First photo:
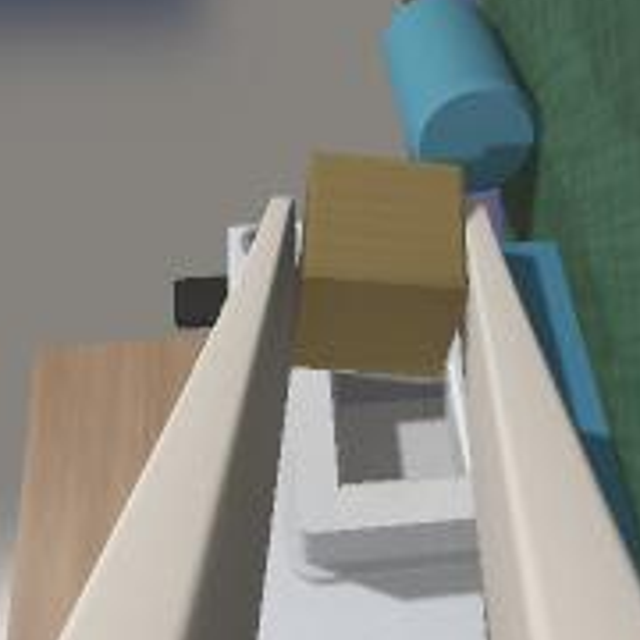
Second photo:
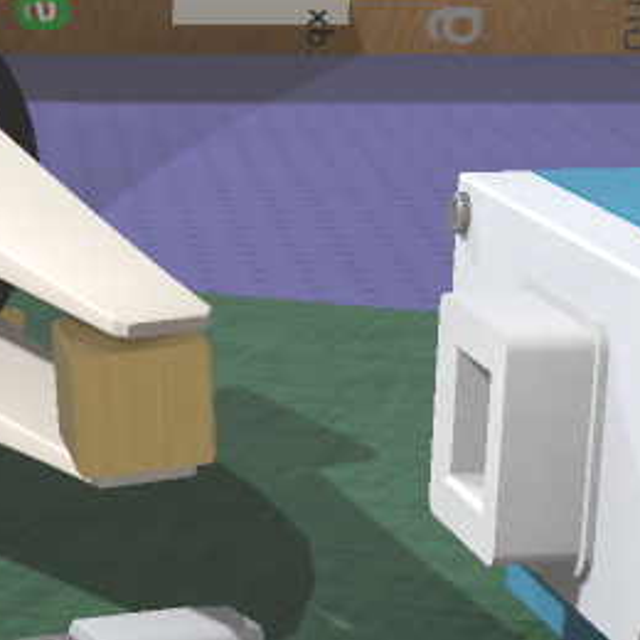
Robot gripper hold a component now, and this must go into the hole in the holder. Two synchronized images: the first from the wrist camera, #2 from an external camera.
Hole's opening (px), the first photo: (398, 419)
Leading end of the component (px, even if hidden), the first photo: (366, 313)
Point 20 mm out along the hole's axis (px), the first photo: (406, 352)
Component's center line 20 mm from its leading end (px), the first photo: (388, 213)
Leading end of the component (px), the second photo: (201, 381)
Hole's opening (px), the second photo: (466, 427)
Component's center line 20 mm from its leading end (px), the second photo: (66, 399)
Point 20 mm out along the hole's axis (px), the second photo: (332, 431)
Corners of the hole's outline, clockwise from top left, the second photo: (451, 349), (489, 377), (480, 507), (444, 474)
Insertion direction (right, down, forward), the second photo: [0.99, -0.05, 0.13]
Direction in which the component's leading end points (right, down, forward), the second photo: [0.99, -0.14, 0.10]
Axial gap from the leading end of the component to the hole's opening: 38 mm
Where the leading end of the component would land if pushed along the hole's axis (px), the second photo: (459, 374)
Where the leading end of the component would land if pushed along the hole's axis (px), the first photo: (359, 451)
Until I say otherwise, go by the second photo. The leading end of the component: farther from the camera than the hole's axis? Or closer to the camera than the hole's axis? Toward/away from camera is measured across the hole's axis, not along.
Farther
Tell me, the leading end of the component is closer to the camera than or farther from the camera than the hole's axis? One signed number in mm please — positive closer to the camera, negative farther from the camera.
-3
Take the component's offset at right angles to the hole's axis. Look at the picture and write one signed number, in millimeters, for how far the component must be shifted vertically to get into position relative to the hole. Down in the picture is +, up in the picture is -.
+8 mm
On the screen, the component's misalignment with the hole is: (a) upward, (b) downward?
(a) upward
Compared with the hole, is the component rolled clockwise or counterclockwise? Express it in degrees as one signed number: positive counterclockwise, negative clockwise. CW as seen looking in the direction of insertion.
-6
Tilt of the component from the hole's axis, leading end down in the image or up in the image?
Up
